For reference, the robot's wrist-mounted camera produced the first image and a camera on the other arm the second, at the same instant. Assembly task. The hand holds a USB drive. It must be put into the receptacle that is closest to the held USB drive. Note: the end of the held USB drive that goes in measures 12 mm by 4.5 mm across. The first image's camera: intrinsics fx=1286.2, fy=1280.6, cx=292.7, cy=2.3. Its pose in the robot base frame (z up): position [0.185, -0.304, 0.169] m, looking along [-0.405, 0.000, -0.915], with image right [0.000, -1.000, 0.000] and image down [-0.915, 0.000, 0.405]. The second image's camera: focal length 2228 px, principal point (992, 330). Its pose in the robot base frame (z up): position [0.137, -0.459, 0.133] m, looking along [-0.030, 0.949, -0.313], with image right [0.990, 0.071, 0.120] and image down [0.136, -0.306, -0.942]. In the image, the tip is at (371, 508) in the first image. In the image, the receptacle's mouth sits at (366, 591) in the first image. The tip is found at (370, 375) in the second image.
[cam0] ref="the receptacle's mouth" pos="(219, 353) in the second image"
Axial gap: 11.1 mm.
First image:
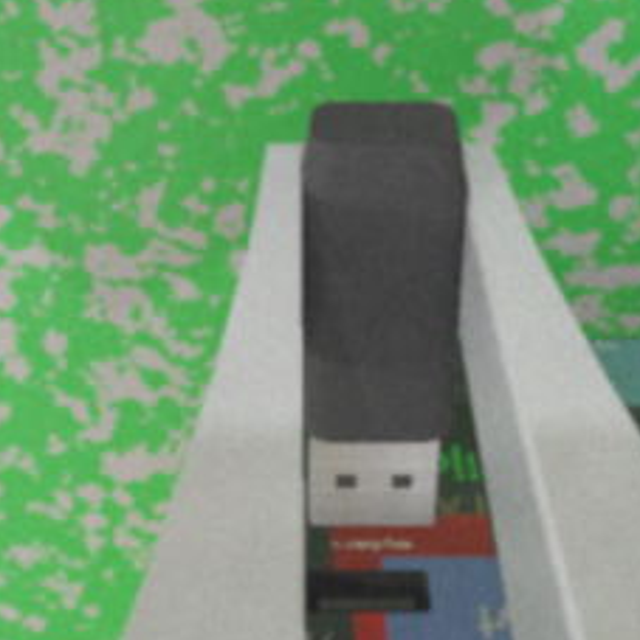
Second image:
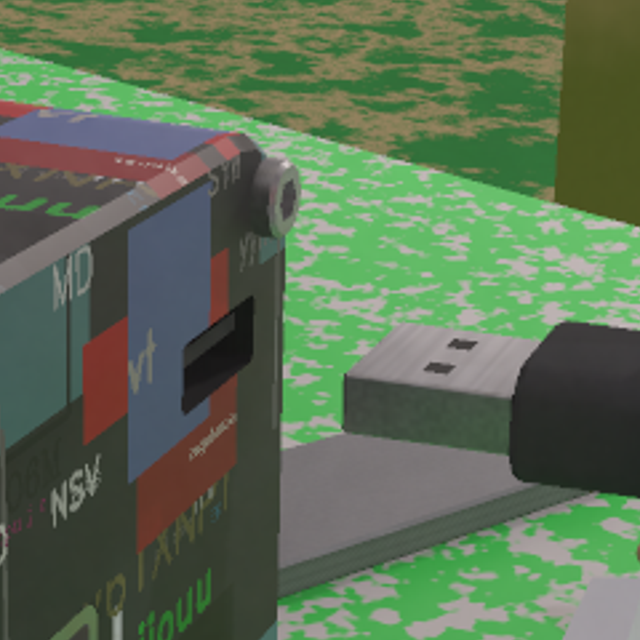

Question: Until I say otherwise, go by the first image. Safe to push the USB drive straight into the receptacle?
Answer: Yes. It's lined up and straight, so push it straight in.

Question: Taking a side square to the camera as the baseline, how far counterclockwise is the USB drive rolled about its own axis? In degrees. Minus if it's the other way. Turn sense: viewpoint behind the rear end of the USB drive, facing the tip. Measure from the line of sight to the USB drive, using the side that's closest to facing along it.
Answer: 5

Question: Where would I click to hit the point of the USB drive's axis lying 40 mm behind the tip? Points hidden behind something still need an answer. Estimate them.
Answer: (383, 152)

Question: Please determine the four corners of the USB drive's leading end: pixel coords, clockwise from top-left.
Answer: (308, 490), (430, 491), (435, 526), (309, 526)

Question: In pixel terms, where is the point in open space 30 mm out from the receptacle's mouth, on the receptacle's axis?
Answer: (374, 351)

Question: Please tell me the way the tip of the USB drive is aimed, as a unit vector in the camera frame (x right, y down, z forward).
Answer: [0.00, 0.91, 0.41]

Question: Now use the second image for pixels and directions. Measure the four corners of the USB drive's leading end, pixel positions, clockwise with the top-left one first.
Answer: (342, 372), (399, 319), (397, 377), (340, 433)

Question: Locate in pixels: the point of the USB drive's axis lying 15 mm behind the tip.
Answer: (578, 403)

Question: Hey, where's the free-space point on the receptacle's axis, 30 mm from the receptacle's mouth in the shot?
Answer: (633, 411)

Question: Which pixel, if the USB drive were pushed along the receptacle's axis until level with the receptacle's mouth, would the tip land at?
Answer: (218, 353)

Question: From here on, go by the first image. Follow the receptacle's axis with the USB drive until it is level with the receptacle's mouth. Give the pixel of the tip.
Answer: (368, 591)
